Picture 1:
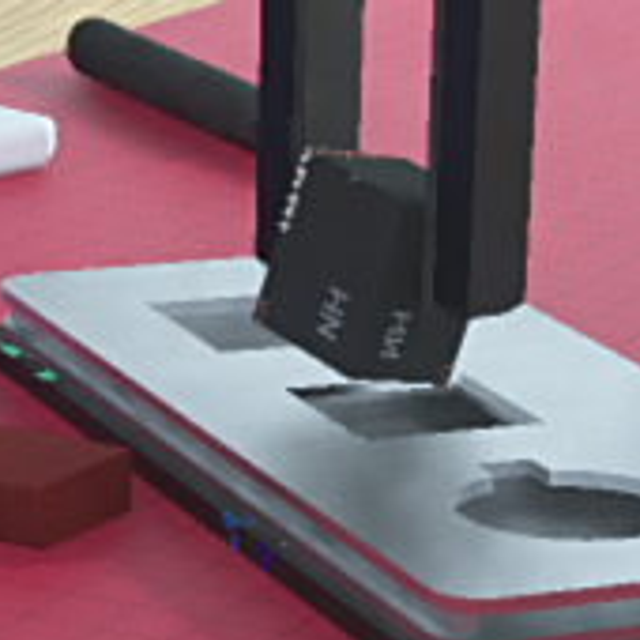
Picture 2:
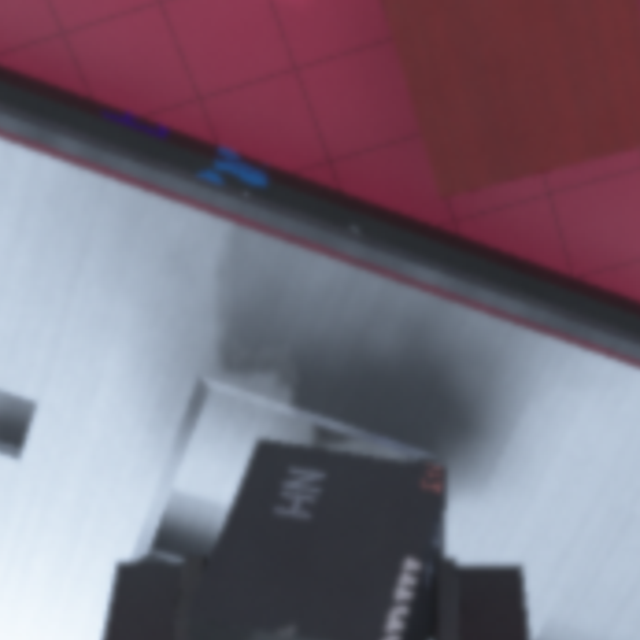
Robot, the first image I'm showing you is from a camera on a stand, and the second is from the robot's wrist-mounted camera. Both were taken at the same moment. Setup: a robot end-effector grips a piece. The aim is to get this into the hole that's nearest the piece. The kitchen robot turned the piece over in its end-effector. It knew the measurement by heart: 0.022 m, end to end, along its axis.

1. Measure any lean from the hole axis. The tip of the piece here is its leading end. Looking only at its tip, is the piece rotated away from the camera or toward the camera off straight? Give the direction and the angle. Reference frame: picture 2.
Toward the camera, 13.3°

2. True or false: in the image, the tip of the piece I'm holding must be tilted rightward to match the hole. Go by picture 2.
False

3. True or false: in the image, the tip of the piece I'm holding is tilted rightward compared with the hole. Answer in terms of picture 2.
True

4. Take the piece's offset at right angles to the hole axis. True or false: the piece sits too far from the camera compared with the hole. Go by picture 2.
False

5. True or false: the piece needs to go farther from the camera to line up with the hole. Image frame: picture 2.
True

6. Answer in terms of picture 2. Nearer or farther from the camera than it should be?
nearer

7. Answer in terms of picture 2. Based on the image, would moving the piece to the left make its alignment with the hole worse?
No

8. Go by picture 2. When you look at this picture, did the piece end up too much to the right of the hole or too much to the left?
right

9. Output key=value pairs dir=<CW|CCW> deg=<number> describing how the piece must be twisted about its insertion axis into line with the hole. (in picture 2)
dir=CW deg=20.6

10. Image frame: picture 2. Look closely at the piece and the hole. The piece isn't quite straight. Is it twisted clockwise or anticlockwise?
anticlockwise
